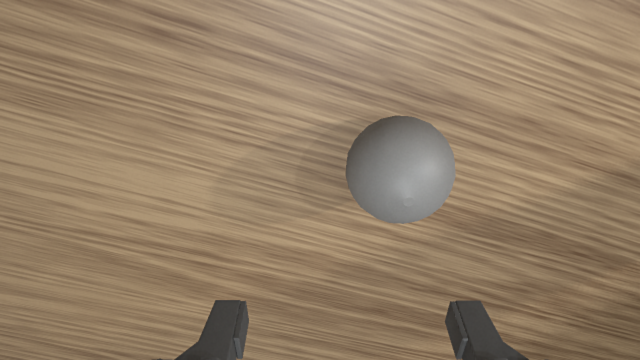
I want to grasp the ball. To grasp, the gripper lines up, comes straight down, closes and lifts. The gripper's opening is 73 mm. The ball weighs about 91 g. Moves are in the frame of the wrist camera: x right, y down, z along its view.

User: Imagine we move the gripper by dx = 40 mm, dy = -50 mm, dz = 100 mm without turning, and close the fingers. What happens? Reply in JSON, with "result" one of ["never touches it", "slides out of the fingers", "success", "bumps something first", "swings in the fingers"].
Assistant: {"result": "success"}

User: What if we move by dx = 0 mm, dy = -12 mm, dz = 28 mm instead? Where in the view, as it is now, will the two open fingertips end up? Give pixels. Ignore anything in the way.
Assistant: (259, 262) and (426, 263)
